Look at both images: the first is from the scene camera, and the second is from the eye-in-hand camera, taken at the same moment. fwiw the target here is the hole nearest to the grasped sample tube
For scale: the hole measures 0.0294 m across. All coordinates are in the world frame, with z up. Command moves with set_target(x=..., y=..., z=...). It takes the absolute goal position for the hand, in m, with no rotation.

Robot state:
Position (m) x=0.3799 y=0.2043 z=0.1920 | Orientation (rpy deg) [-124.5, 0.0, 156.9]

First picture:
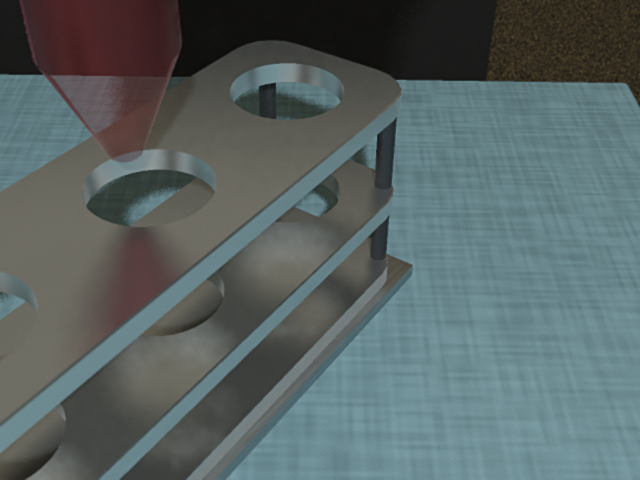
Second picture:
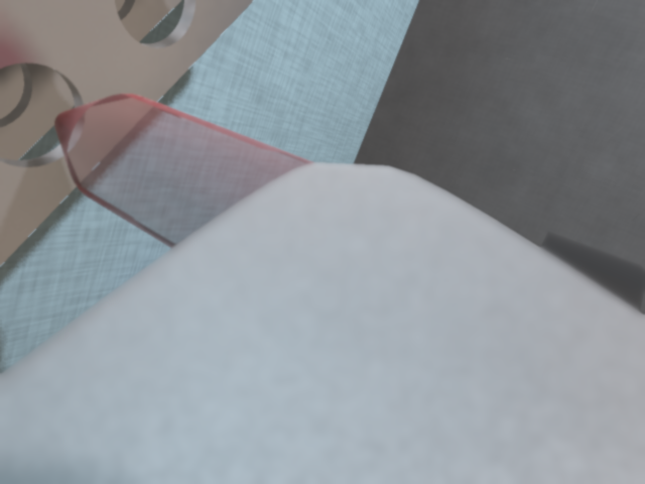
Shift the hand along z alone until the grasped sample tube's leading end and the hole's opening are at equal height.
set_target(x=0.3799, y=0.2043, z=0.1818)
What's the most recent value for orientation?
[-124.5, 0.0, 156.9]
